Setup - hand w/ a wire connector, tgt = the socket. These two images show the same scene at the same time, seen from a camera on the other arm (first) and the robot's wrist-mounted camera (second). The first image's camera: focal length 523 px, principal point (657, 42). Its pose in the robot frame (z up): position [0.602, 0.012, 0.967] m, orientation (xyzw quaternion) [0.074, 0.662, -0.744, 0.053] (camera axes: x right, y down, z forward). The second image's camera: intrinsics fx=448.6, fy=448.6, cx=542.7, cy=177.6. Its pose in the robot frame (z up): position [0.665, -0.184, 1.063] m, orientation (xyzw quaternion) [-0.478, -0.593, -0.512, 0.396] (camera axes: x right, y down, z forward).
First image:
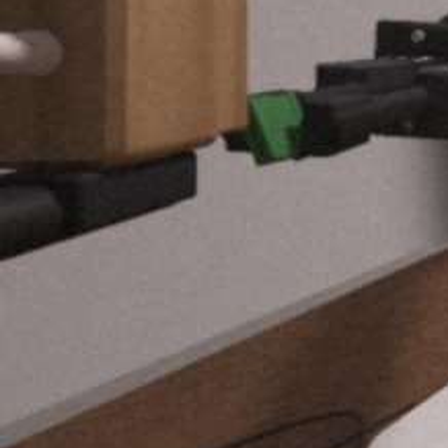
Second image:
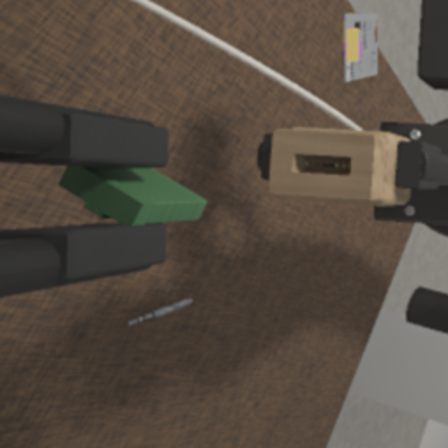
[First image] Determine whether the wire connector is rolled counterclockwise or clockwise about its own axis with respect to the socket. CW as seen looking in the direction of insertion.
Clockwise

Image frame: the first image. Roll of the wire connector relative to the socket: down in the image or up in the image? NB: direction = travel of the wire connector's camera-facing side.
Up

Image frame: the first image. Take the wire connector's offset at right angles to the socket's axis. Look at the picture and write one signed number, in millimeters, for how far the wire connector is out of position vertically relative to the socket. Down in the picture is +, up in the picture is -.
+16.6 mm

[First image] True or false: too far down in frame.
True

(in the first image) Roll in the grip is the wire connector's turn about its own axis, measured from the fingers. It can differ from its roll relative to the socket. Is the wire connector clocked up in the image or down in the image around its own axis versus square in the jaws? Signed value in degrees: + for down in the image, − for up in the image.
-28

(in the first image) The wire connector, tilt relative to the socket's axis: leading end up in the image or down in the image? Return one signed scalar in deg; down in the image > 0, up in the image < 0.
-3

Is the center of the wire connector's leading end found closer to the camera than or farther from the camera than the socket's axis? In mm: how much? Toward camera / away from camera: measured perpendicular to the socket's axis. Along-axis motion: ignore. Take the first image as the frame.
Farther, 10.1 mm

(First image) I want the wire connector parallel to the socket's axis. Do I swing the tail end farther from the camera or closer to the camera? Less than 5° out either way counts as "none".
none

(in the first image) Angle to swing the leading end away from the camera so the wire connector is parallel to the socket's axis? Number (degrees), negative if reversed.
+1

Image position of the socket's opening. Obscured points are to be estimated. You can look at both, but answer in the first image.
(200, 52)

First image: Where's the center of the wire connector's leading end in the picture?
(252, 132)

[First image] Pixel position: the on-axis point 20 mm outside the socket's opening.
(282, 51)

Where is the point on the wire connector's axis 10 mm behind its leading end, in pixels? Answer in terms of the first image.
(284, 127)

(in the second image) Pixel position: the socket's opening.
(321, 164)

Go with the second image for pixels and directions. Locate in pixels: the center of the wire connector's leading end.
(174, 193)

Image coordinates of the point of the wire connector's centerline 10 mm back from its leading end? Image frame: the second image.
(124, 194)

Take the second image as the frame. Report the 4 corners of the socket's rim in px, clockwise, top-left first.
(293, 153), (351, 156), (350, 175), (291, 172)

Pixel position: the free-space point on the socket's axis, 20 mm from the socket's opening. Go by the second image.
(269, 158)

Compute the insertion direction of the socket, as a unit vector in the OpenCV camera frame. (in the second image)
[0.06, 0.03, 1.00]

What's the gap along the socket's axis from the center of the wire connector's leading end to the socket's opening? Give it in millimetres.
22.7 mm

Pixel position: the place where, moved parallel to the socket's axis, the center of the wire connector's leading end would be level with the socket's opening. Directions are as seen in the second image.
(252, 193)

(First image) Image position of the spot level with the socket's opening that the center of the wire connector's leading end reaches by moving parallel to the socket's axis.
(152, 152)
